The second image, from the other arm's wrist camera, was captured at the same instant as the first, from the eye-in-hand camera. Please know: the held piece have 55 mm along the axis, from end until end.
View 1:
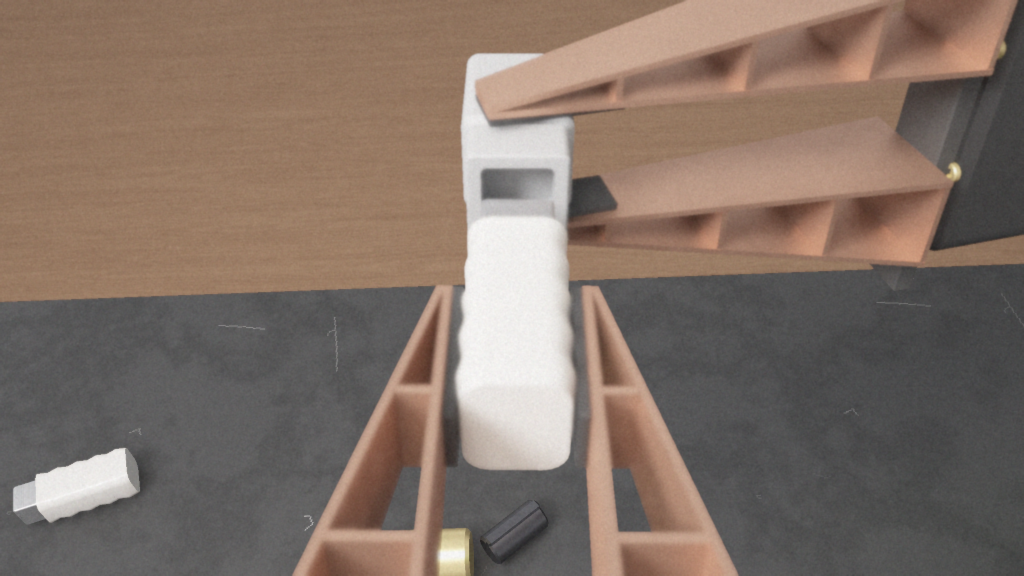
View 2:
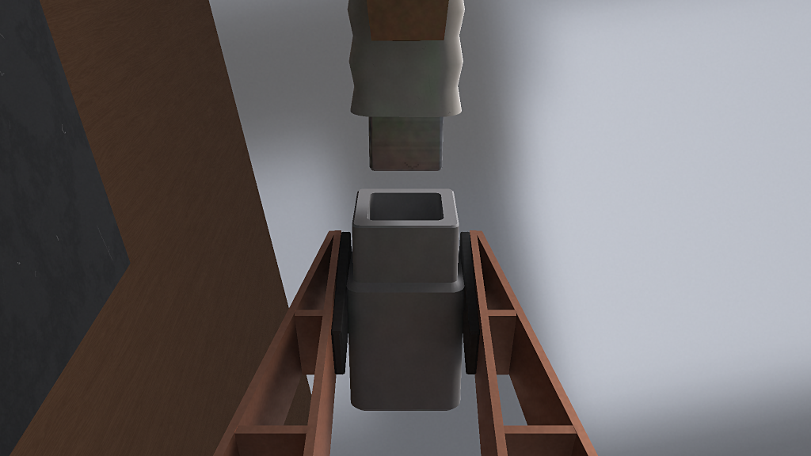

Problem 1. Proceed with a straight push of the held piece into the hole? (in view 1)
Yes. It's lined up and straight, so push it straight in.
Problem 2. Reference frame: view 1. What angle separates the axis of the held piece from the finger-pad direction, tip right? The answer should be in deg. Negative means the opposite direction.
0
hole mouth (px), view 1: (517, 199)
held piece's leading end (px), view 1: (517, 227)
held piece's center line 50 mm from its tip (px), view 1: (516, 406)
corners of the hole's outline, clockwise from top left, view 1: (479, 167), (555, 168), (553, 229), (481, 229)
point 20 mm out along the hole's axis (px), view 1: (517, 256)
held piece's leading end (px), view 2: (405, 159)
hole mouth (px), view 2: (405, 205)
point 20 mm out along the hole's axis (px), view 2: (405, 114)
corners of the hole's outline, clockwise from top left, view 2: (370, 192), (440, 192), (444, 220), (366, 220)
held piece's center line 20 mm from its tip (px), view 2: (406, 63)
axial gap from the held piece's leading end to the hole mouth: 10.3 mm
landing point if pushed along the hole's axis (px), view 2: (405, 206)
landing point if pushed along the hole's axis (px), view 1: (517, 199)
